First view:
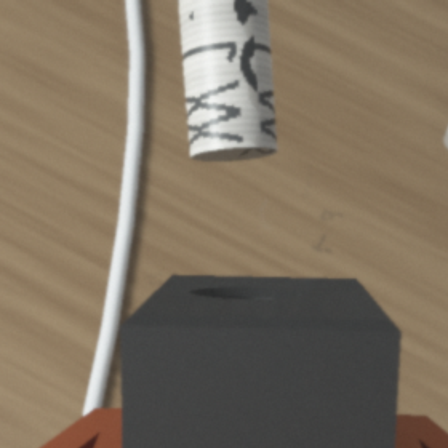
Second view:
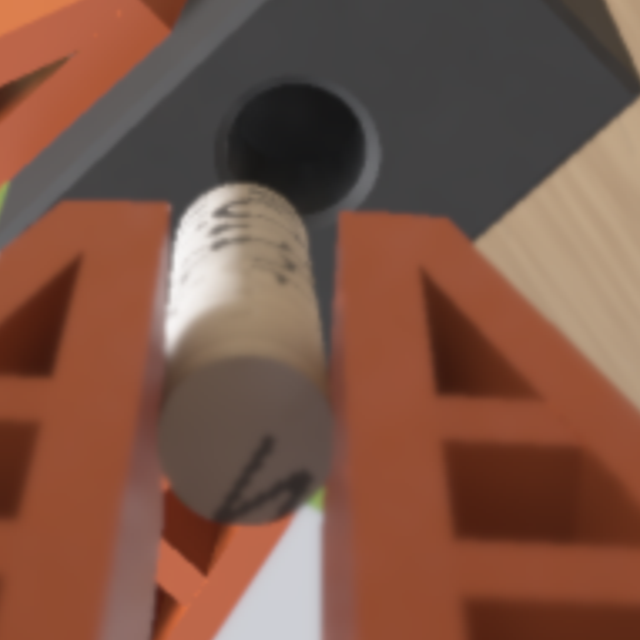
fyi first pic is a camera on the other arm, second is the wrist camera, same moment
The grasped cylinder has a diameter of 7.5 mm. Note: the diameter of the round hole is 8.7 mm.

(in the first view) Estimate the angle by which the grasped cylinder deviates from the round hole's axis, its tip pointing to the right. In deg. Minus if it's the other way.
5
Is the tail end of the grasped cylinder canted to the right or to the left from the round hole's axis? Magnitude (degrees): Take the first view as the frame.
left, 5°
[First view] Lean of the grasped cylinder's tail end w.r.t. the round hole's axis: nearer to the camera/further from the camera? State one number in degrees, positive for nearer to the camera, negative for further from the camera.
-8
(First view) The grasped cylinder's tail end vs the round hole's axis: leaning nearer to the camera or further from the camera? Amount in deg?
further, 8°
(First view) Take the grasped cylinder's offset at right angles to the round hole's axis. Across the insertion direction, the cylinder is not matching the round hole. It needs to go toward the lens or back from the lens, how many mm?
Back from the lens, 3.2 mm.
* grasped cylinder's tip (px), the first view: [234, 154]
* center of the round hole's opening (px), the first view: [245, 292]
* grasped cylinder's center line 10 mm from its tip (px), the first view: [225, 32]
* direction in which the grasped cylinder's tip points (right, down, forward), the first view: [0.07, 0.99, 0.14]
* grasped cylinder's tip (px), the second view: [241, 249]
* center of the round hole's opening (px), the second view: [296, 154]
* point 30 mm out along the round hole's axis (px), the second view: [297, 355]
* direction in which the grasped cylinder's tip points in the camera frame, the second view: [-0.02, -0.25, 0.97]
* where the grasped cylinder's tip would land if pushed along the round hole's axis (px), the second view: [246, 177]
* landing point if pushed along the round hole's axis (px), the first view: [232, 296]
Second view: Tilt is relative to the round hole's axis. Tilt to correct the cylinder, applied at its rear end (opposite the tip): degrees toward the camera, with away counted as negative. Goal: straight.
-9°
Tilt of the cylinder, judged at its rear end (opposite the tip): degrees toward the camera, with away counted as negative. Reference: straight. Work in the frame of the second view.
9°
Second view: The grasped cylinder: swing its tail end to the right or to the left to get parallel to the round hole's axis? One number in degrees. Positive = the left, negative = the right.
1
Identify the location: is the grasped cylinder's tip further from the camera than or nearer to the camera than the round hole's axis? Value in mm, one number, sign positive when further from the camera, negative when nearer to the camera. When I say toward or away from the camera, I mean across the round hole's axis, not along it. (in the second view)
1.6
